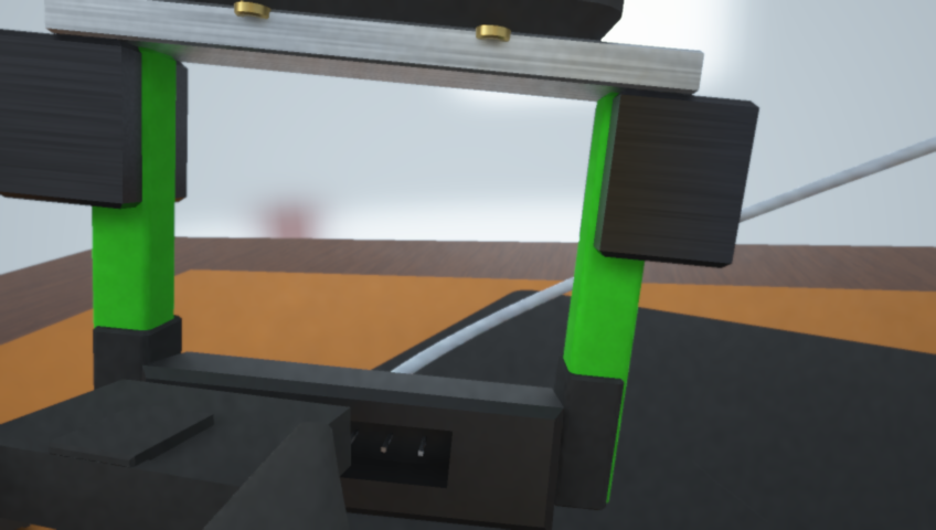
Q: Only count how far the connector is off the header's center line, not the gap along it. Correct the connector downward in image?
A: Yes
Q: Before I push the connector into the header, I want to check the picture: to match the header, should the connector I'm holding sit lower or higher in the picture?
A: lower
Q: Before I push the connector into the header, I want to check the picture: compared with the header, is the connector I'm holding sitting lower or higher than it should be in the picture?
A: higher
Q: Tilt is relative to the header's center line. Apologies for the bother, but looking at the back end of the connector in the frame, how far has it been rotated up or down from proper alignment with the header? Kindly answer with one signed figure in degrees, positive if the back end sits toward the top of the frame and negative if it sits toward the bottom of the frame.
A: -6.4°
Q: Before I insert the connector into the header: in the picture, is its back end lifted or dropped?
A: Dropped
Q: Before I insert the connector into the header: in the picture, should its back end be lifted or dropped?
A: Lifted
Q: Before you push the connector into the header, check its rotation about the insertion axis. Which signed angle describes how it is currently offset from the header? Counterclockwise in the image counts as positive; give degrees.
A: +3.7°
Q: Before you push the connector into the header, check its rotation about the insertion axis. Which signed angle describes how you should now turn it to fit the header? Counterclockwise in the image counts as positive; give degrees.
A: -3.7°
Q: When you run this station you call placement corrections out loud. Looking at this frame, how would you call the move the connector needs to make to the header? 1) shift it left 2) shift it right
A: 2
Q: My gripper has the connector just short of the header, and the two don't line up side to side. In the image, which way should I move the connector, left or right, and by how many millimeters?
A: Right, 12.5 mm
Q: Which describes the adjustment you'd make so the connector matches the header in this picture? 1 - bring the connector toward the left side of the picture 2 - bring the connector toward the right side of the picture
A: 2
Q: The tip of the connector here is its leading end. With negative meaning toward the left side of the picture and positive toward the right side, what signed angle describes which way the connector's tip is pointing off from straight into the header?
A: +14.6°
